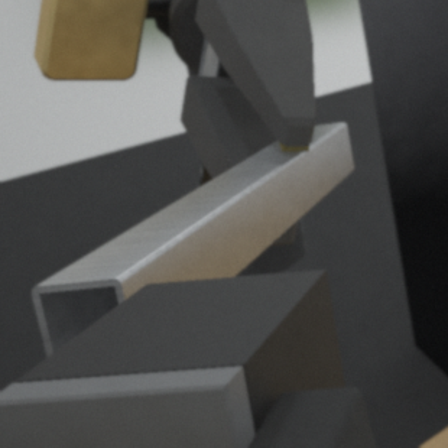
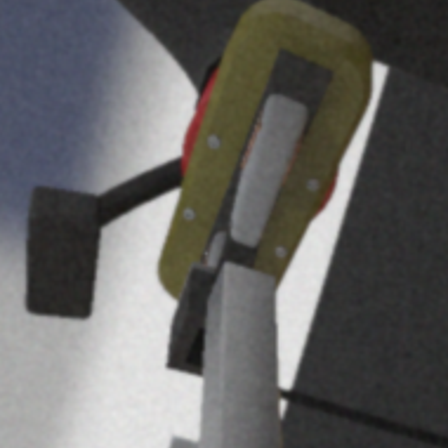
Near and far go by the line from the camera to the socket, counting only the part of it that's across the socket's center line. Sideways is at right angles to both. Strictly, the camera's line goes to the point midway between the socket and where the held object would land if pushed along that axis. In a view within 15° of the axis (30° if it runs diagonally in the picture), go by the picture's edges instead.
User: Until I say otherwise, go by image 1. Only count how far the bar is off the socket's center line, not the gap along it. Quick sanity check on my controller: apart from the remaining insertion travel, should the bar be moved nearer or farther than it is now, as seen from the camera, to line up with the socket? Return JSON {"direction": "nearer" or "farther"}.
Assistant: {"direction": "nearer"}

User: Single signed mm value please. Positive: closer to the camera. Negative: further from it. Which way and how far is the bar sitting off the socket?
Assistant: -24.0

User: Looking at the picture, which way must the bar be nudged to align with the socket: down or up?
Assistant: Down

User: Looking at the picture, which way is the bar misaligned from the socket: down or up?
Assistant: Up

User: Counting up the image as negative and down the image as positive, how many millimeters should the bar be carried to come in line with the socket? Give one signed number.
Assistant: +21.0 mm
